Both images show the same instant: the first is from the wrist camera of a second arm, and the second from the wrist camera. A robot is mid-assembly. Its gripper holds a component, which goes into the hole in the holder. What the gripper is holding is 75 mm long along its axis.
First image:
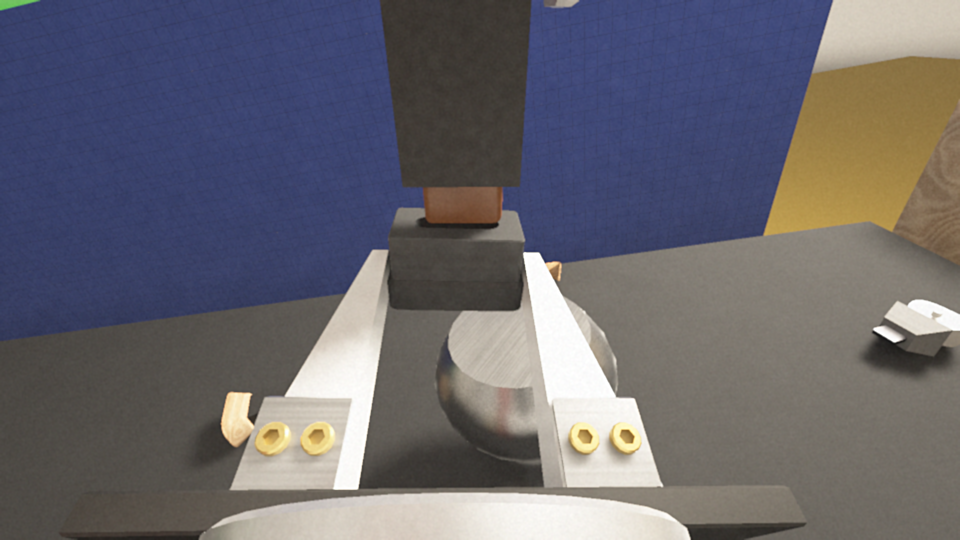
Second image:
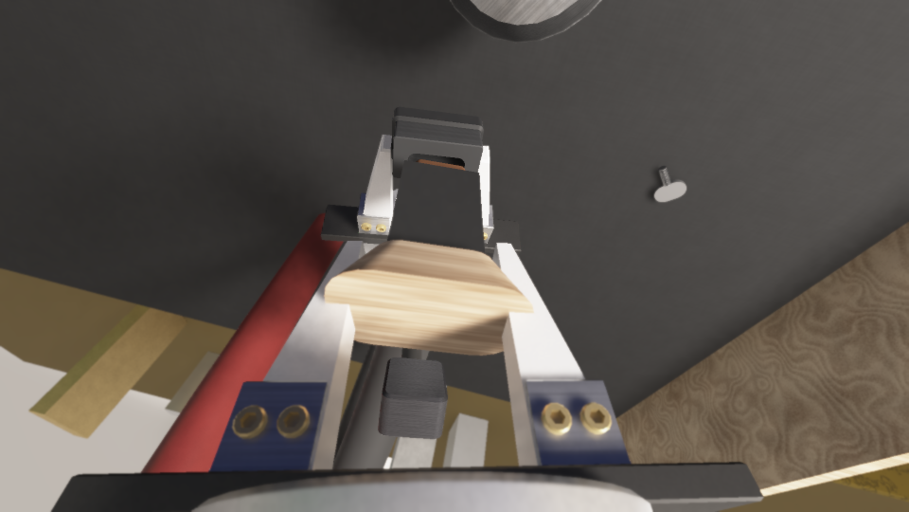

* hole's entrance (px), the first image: (457, 223)
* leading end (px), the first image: (463, 219)
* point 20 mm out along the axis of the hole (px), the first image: (458, 150)
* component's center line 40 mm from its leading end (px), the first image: (458, 51)
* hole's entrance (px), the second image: (436, 162)
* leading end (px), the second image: (440, 166)
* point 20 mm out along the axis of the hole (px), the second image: (436, 192)
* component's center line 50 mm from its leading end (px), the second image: (434, 253)
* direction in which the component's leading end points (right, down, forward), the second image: [0.02, -0.73, 0.69]
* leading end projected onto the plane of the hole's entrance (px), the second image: (440, 164)
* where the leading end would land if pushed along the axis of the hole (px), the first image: (463, 224)

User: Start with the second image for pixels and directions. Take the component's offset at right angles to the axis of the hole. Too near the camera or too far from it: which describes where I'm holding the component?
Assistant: Too far from it.

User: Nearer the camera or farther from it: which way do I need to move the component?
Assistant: Nearer the camera.

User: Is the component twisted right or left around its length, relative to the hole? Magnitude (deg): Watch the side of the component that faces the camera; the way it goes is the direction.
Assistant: right, 2°

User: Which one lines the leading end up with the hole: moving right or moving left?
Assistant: left

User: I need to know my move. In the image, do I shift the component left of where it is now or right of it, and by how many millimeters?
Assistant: Left of it, 2 mm

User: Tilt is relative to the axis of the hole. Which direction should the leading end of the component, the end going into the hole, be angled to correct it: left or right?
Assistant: left

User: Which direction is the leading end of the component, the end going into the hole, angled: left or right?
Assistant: right

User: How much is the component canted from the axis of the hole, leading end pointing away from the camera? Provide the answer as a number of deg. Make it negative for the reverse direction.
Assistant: 1

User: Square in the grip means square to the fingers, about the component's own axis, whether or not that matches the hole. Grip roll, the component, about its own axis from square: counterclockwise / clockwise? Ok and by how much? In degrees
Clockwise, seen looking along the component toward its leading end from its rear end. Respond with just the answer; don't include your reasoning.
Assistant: clockwise, 7°

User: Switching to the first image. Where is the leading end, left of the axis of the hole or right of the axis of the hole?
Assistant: right

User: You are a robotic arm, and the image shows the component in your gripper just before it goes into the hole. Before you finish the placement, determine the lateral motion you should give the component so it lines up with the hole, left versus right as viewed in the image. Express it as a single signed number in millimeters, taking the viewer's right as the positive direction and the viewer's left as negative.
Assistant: -2 mm
